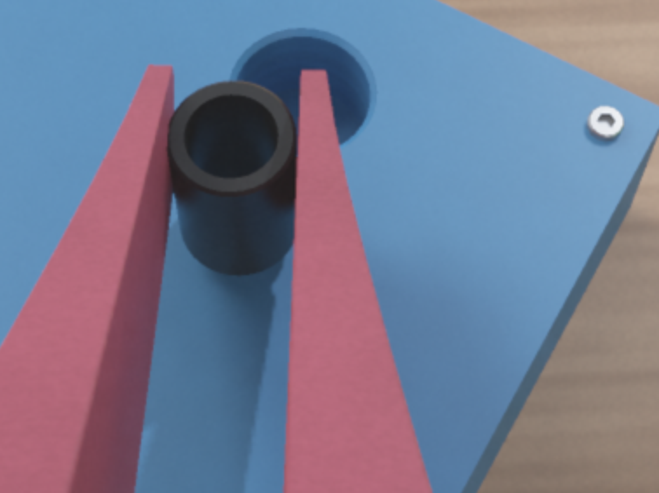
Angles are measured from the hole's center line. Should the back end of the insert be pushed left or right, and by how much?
Right, 2°

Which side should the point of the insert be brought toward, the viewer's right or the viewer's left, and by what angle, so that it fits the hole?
The viewer's left, 2°

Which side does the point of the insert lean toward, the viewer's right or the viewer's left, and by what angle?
The viewer's right, 2°

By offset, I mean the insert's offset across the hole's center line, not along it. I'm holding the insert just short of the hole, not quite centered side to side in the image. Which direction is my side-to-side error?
Leftward.

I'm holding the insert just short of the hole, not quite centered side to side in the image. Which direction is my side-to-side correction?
Rightward.

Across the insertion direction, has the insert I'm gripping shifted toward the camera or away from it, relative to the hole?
It has shifted toward the camera.

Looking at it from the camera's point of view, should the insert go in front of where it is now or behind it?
behind
